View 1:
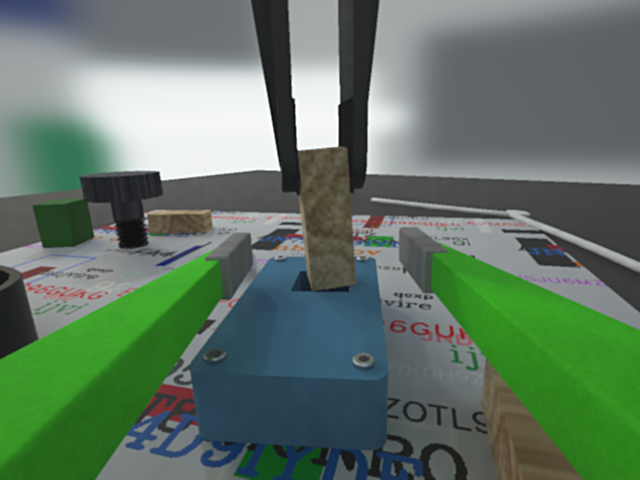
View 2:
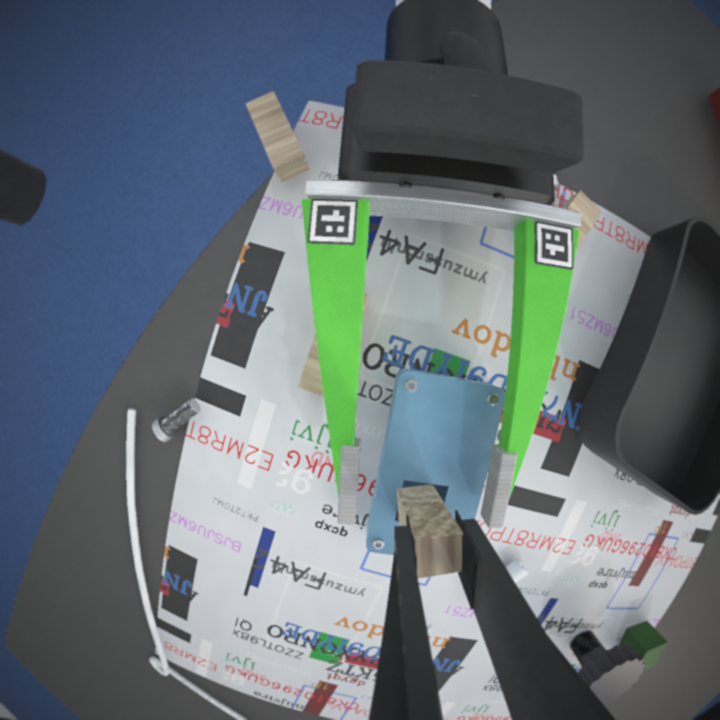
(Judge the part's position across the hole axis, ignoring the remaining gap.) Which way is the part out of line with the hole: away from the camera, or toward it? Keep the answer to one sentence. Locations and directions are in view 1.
It is out of line toward the camera.
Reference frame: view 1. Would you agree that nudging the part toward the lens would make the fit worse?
Yes
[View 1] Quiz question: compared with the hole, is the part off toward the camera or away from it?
Toward it
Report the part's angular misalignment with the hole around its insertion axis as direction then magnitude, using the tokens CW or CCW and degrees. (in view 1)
CCW 15
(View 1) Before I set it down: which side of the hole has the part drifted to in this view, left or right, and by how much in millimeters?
Right, 3 millimeters
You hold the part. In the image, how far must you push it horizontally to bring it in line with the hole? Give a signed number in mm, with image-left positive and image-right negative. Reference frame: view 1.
+3 mm
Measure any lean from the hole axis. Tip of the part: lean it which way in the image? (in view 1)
Left
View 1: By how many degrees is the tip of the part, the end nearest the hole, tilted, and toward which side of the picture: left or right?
3° to the right
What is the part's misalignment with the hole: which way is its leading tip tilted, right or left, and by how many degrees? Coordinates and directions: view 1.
Right, 3 degrees
